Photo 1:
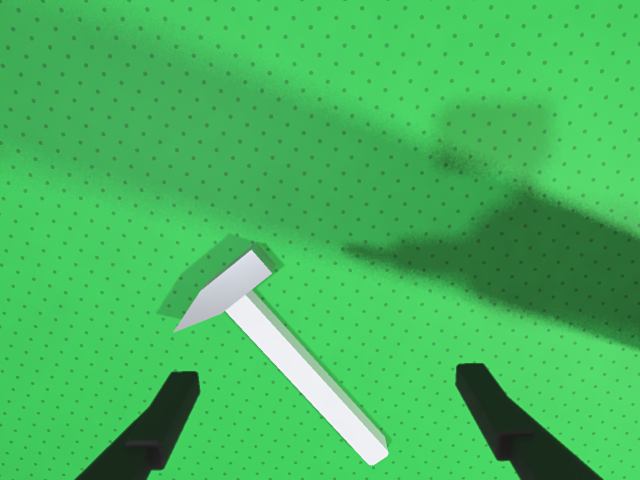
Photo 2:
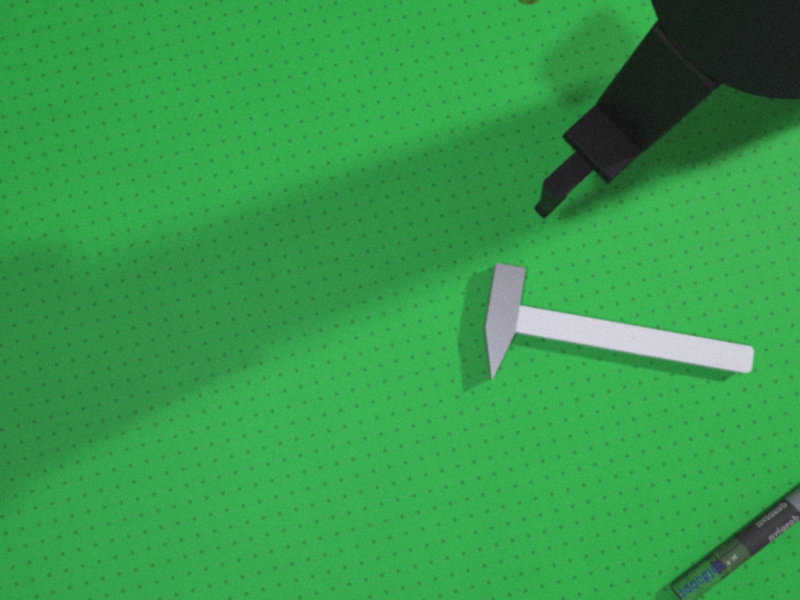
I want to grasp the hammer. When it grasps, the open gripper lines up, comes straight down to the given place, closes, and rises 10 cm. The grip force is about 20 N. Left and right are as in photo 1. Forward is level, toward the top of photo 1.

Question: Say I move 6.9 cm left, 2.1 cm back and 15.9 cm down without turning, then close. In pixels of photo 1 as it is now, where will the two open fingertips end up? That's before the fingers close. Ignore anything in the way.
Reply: (167, 274) and (274, 271)

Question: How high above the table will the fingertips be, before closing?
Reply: 1.2 cm

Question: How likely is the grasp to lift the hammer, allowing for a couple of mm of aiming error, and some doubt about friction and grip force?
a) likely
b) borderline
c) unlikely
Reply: b
